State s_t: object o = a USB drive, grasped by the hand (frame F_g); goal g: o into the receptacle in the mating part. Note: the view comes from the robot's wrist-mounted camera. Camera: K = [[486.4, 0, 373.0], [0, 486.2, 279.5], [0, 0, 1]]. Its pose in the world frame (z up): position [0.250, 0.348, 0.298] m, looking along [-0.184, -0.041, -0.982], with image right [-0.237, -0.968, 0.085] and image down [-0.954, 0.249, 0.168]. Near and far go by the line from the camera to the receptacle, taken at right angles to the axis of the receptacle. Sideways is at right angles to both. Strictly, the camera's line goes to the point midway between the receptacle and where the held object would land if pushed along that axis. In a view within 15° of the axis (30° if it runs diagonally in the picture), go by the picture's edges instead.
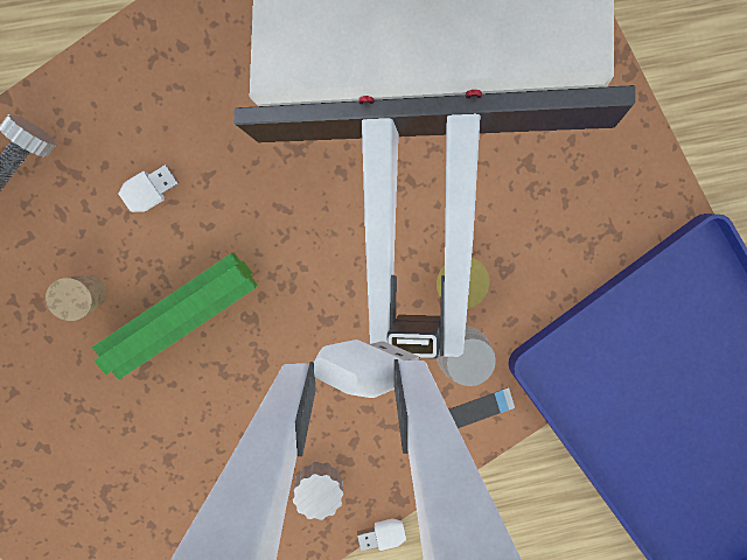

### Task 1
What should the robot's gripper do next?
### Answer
Swing the USB drive's back end 21° to the right, pivoting on its leading end. Twist it 15° anticlockwise, as seen from its back end. Shift the USB drive 3 mm to the right. Then guide it straight in.

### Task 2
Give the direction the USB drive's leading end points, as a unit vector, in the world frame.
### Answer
[-0.27, -0.53, -0.80]

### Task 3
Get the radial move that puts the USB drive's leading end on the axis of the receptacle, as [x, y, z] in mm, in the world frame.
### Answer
[-1.3, -2.0, 0.6]

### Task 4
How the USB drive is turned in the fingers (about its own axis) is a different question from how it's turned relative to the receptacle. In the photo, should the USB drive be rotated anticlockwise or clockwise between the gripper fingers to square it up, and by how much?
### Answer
It should be rotated 19° anticlockwise between the fingers.

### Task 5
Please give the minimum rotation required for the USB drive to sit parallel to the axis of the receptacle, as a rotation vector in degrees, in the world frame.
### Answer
[17, -12, 2]

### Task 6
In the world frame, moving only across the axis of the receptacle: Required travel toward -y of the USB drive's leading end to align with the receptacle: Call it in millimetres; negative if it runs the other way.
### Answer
2
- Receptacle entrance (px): [412, 345]
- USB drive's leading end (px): [398, 355]
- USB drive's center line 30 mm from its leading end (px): [336, 375]
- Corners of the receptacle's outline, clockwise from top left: [391, 336], [433, 338], [433, 354], [391, 352]
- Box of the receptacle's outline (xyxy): [391, 336, 433, 354]
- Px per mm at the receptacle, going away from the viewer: 3.2
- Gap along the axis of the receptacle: 13 mm
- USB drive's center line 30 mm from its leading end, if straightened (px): [379, 399]
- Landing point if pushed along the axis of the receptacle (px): [404, 342]
